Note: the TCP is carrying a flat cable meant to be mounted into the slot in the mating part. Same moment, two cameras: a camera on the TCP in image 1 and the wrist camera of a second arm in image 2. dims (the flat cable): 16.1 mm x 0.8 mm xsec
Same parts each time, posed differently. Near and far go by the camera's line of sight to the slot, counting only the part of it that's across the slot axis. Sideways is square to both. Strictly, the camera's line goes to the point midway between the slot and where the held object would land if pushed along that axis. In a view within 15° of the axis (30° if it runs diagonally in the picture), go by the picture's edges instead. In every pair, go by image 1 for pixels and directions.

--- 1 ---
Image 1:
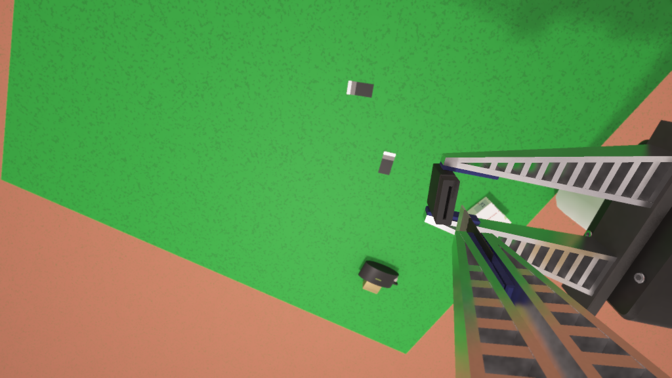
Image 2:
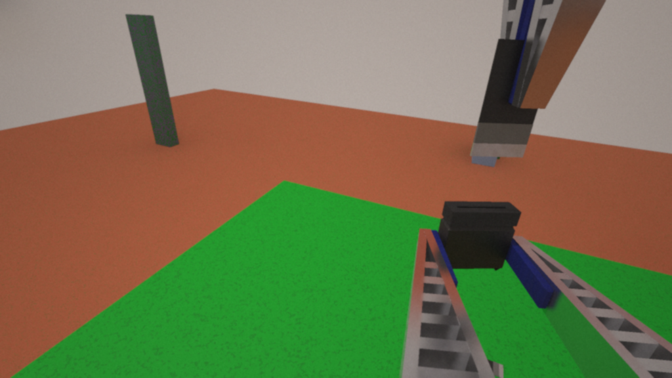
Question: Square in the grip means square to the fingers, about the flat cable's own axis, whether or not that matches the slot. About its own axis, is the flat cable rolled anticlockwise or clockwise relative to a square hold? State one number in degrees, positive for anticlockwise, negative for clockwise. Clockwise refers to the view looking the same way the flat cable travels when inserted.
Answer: 0

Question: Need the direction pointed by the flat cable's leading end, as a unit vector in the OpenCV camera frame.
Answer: [0.08, -0.40, 0.91]

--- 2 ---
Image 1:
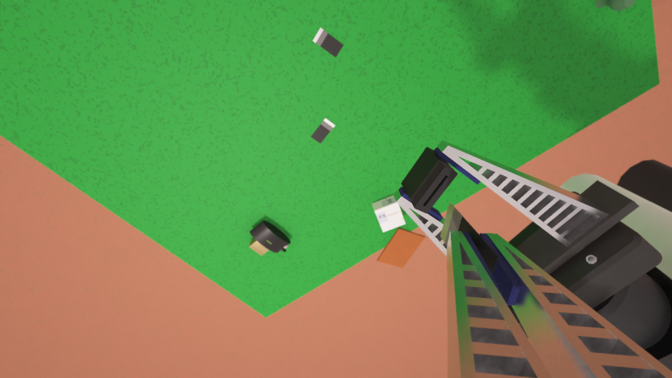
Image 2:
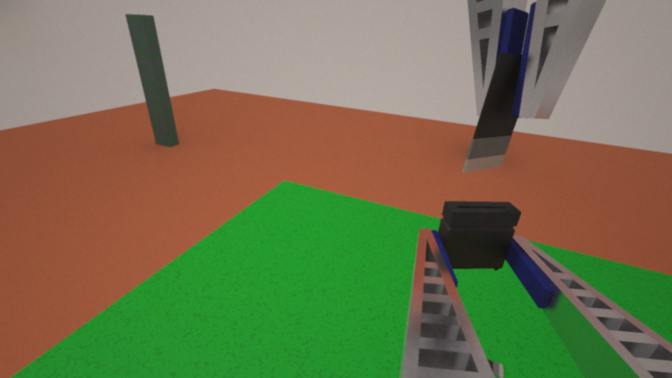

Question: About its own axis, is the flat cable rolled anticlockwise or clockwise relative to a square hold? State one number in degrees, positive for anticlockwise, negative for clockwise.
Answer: -2

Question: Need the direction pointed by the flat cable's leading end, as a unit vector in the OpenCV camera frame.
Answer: [-0.14, -0.46, 0.88]
